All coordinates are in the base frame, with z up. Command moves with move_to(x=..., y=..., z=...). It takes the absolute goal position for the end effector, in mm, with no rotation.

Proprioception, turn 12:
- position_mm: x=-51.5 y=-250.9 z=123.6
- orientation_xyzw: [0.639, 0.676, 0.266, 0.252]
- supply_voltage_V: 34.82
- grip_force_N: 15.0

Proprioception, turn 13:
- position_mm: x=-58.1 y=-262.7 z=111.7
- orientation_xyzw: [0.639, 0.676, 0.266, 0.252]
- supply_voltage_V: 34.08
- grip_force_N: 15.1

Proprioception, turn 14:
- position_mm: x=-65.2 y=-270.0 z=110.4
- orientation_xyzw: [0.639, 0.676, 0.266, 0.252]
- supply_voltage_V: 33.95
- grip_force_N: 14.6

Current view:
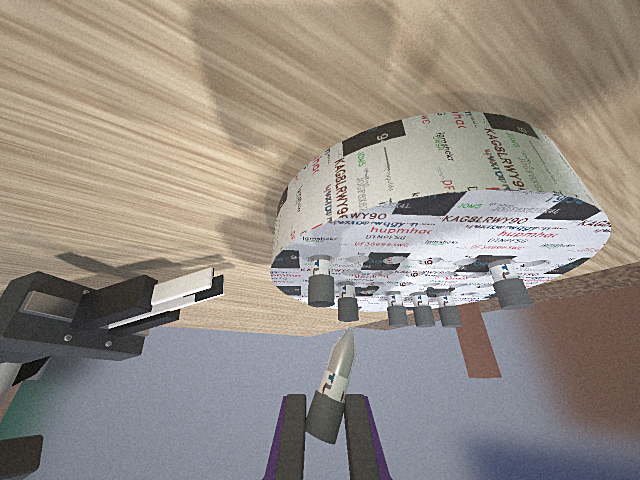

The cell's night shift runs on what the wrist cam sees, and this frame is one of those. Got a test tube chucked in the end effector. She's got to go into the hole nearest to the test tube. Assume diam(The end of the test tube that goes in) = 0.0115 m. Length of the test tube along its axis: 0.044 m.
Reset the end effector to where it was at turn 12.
move_to(x=-51.5, y=-250.9, z=123.6)
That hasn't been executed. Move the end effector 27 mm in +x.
move_to(x=-38.2, y=-270.0, z=110.4)
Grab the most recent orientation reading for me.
[0.639, 0.676, 0.266, 0.252]
